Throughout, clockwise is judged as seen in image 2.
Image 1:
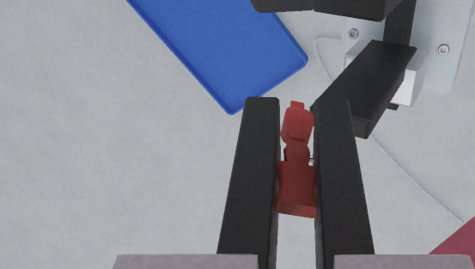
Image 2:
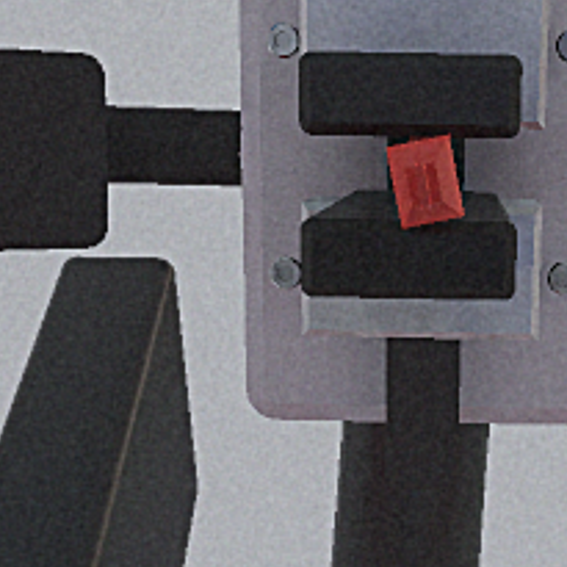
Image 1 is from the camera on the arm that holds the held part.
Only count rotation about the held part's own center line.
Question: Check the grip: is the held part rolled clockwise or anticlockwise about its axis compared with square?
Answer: anticlockwise

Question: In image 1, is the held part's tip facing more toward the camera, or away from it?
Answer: away
